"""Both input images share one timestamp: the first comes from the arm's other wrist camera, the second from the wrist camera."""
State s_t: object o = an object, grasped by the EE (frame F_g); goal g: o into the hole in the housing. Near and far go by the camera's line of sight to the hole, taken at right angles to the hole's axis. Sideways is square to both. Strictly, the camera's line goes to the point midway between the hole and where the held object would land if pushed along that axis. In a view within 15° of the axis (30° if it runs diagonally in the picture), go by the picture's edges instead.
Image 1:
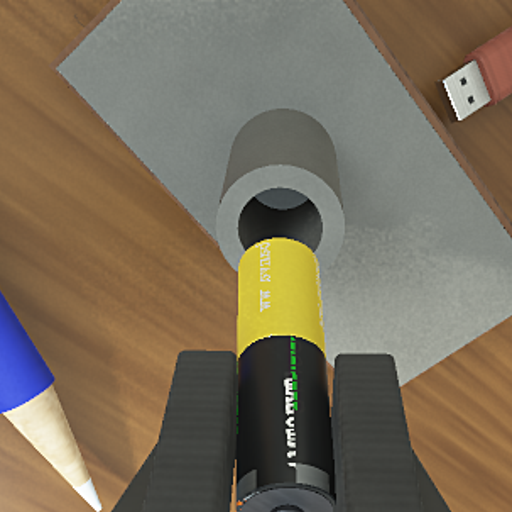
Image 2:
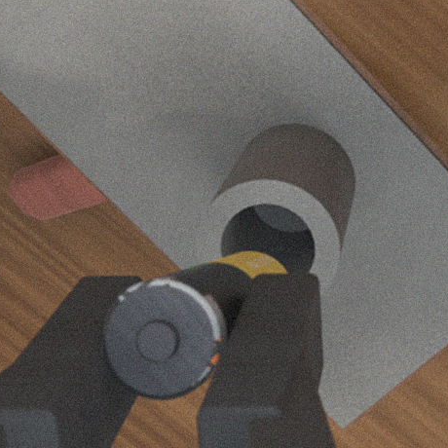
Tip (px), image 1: (278, 268)
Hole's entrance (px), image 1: (280, 229)
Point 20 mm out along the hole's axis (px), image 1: (278, 273)
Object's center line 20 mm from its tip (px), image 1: (281, 352)
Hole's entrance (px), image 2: (267, 248)
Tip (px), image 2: (250, 295)
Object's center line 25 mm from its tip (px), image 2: (212, 314)
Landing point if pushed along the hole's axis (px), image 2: (268, 252)
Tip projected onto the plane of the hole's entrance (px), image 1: (280, 225)
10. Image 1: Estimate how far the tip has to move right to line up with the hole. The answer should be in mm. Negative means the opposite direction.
0.0
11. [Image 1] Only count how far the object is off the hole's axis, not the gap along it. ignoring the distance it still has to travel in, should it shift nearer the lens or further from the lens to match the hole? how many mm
further from the lens, 0.7 mm
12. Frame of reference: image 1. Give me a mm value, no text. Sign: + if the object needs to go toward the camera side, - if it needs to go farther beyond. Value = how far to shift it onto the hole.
-0.7
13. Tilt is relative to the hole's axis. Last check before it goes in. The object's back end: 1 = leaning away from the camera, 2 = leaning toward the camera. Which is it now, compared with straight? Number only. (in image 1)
1
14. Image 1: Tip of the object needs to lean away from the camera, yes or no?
Yes
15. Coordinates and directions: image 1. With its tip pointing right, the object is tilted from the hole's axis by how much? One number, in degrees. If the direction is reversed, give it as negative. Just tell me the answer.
-3
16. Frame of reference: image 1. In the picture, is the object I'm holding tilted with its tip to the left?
Yes
